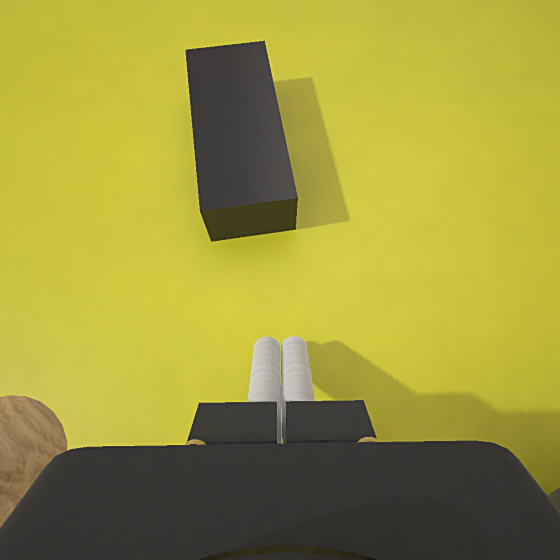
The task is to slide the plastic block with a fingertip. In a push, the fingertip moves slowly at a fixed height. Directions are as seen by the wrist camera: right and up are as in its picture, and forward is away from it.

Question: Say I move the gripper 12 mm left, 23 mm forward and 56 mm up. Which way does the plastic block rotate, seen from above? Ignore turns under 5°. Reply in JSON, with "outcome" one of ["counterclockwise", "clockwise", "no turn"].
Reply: {"outcome": "no turn"}
